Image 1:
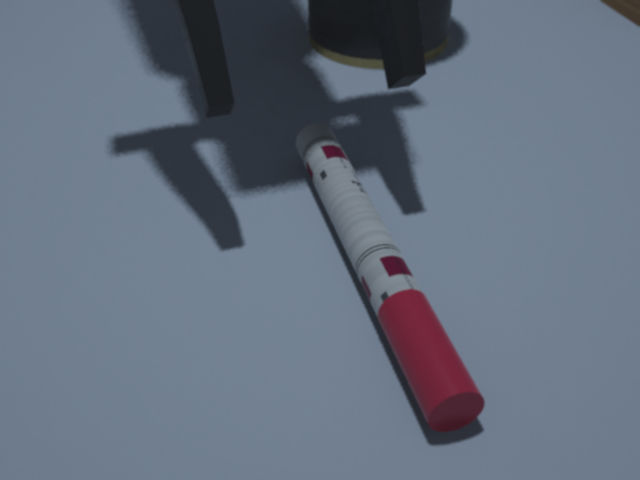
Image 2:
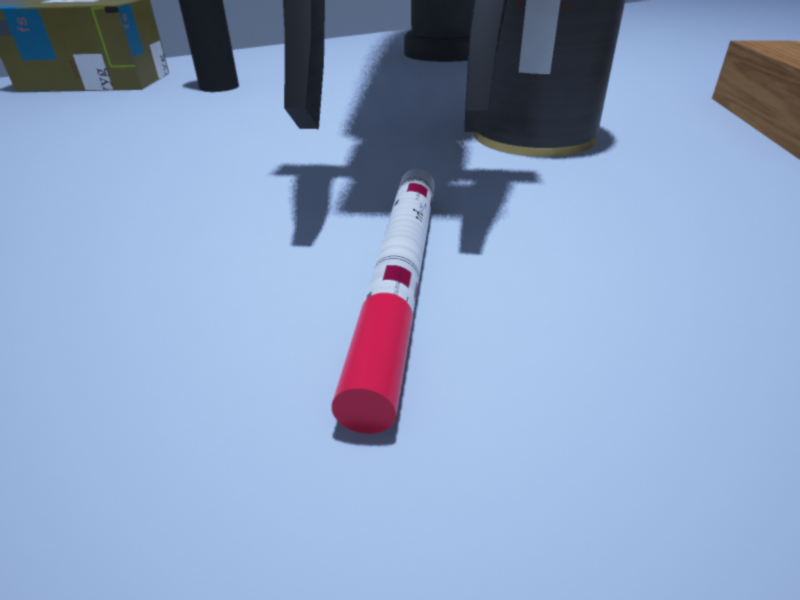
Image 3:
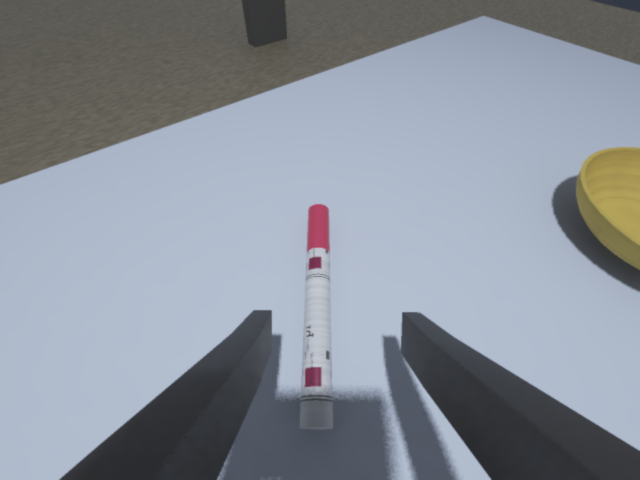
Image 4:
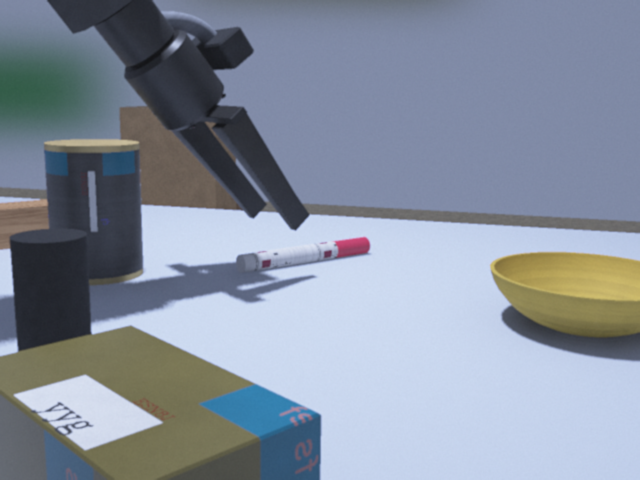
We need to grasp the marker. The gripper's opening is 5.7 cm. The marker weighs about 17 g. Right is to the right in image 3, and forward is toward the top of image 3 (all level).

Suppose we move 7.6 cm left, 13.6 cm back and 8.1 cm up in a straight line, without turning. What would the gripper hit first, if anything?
The can
